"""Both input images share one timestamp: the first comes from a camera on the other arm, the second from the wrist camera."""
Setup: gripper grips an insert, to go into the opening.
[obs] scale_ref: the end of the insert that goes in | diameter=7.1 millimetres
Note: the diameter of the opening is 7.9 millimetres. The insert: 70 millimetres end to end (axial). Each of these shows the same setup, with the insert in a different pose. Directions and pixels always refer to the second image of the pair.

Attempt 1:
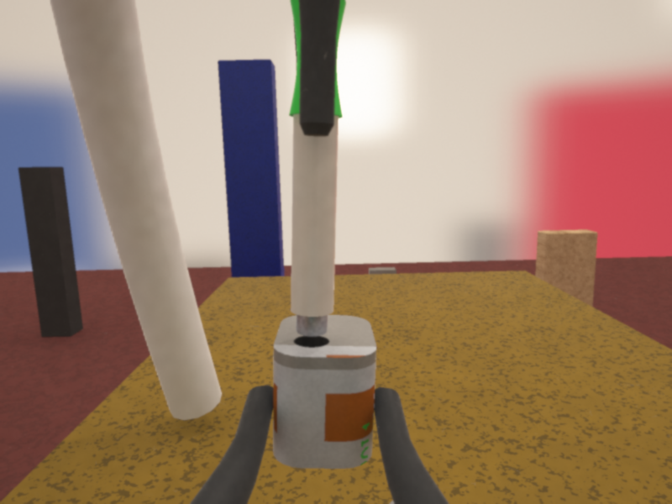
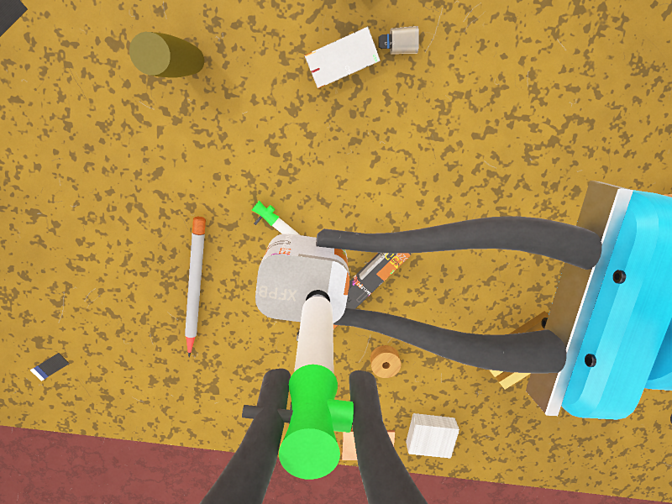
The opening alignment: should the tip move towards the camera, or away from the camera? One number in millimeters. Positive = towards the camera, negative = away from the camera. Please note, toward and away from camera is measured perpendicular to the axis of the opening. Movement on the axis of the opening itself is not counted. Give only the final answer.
0.0
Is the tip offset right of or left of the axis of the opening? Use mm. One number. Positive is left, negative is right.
0.0
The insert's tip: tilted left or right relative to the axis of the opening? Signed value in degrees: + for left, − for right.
0

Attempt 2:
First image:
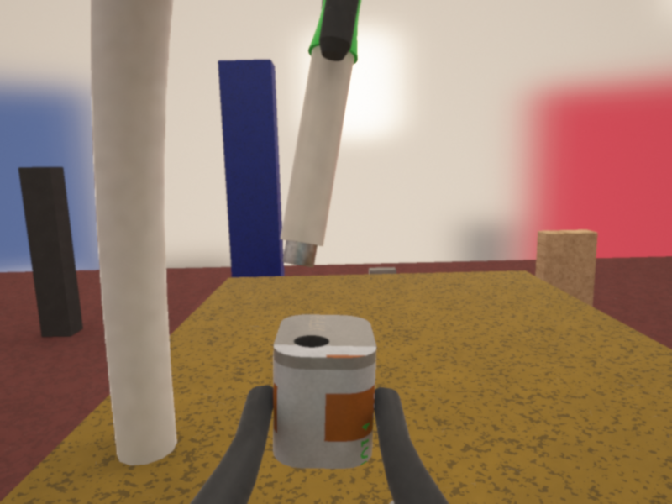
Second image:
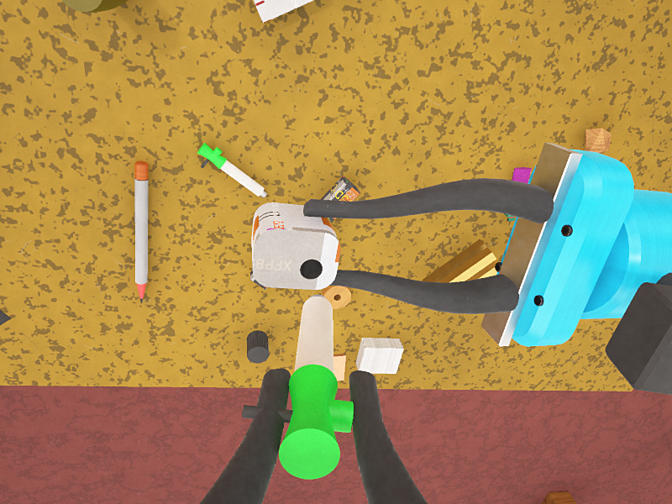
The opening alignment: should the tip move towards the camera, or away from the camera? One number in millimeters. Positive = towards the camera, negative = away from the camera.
3.2
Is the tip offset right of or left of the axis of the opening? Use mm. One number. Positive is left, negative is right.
0.8
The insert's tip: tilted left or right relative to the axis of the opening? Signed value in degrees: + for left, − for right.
-7

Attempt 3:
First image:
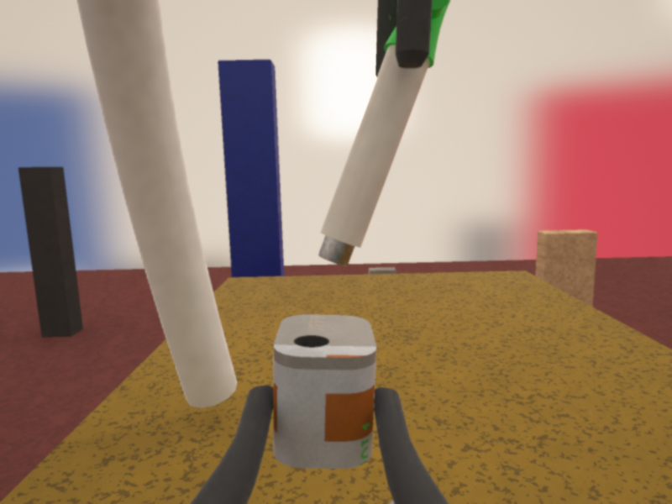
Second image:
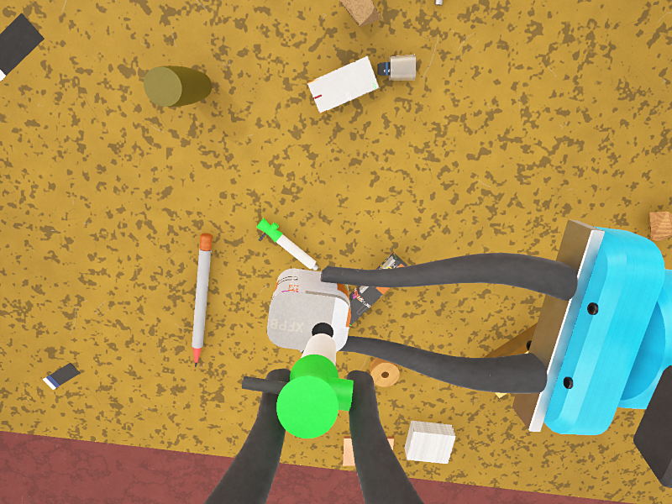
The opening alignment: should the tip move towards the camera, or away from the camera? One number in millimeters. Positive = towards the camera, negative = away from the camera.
-4.4
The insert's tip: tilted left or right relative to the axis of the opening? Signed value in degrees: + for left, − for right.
-2

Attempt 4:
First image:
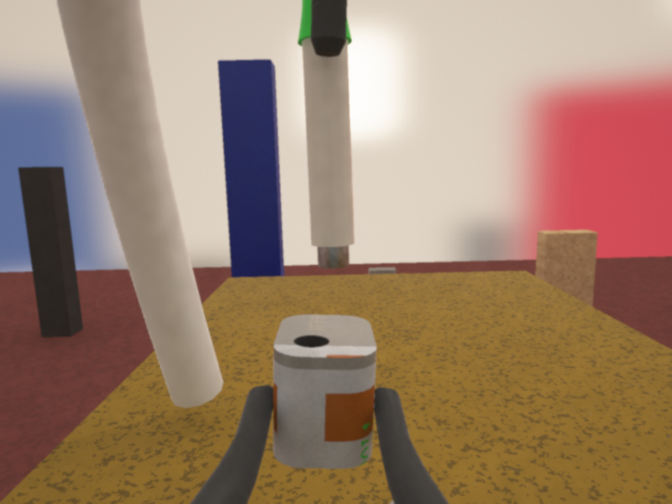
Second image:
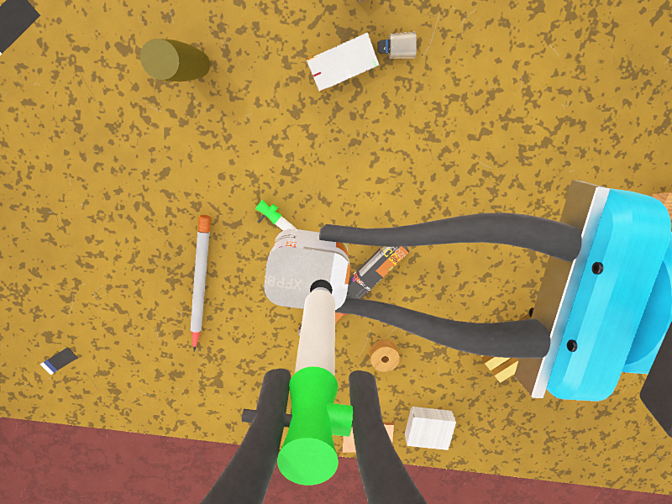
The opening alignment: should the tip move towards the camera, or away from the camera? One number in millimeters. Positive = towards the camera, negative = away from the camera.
-4.7
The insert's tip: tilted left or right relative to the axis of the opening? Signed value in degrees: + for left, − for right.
-1

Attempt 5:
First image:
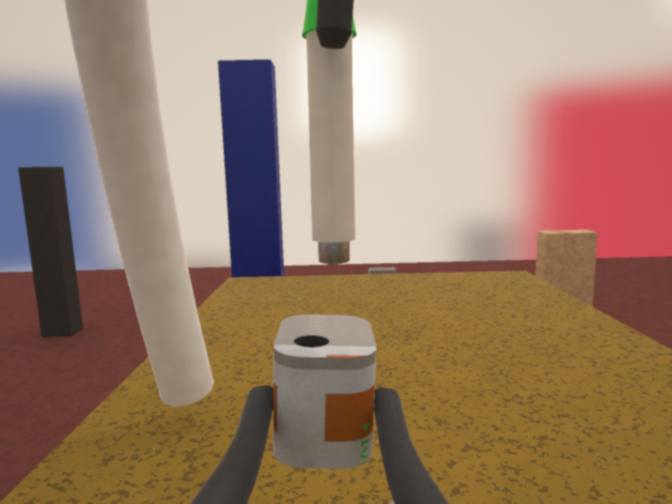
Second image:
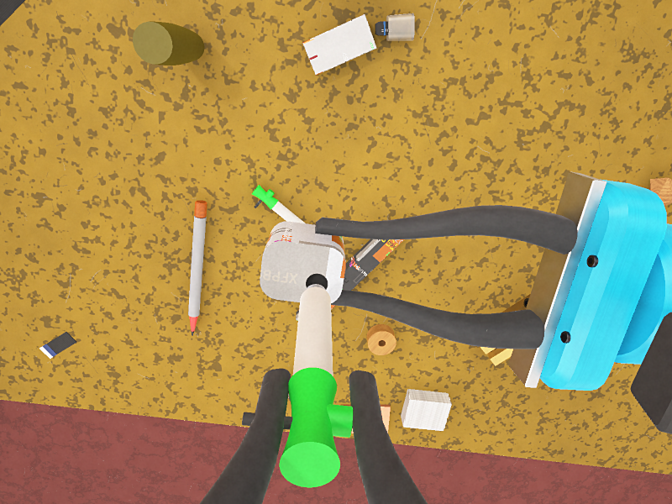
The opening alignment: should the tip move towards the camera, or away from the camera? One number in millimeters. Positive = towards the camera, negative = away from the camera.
-4.7
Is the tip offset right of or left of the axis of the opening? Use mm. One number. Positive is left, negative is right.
0.2
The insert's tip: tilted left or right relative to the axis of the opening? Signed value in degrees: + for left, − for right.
0
